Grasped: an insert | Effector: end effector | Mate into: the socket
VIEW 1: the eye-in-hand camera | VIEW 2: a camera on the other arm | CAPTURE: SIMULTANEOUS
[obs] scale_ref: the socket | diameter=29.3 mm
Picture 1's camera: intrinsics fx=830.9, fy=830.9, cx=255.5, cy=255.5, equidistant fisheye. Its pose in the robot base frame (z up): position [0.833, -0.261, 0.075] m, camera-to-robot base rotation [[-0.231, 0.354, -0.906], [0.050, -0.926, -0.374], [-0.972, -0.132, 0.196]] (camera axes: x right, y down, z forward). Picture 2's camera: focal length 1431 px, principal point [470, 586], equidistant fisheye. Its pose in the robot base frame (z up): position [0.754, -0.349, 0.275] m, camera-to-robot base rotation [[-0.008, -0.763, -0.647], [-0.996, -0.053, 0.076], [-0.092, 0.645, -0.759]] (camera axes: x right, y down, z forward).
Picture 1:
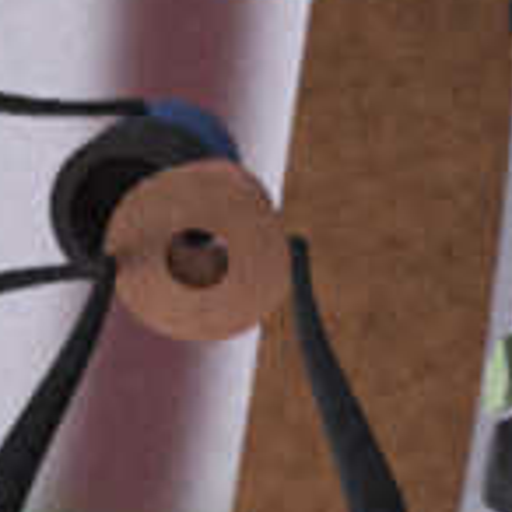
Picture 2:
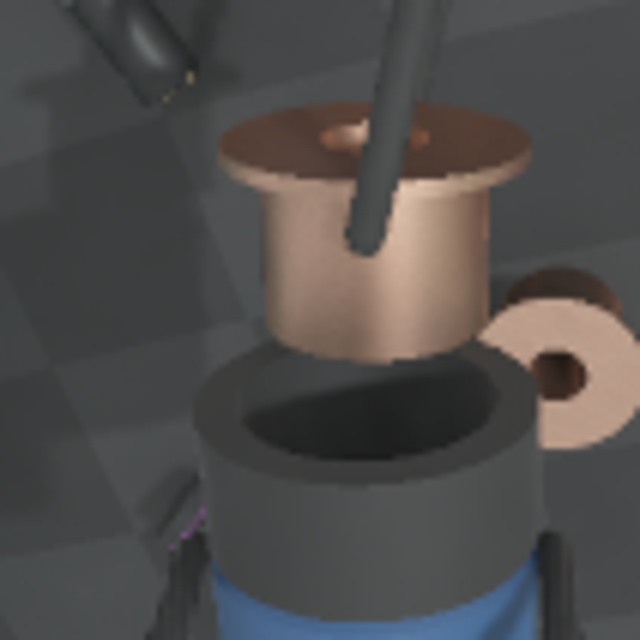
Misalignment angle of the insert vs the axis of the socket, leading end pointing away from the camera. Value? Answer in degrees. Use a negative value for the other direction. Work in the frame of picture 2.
-1.8
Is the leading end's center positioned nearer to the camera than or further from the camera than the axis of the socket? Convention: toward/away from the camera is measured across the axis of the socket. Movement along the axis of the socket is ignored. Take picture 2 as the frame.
further
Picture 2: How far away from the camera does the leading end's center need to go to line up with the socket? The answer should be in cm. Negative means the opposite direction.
-2.03
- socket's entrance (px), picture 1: [128, 217]
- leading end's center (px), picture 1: [215, 218]
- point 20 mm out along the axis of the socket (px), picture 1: [100, 249]
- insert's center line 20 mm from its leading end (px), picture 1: [199, 253]
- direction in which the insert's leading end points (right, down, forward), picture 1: [0.11, -0.39, 0.92]
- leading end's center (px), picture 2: [375, 316]
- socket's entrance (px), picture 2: [366, 396]
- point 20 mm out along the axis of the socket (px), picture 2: [360, 231]
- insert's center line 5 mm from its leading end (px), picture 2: [375, 279]
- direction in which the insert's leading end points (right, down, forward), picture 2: [-0.02, 0.83, 0.55]
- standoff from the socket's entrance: 0.07 cm
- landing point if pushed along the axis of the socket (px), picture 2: [375, 321]
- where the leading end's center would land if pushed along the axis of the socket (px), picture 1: [215, 217]
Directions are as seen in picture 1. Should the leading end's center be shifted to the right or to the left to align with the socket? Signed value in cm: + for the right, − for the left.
-2.03
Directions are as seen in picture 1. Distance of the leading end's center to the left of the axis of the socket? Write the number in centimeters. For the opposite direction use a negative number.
-2.03
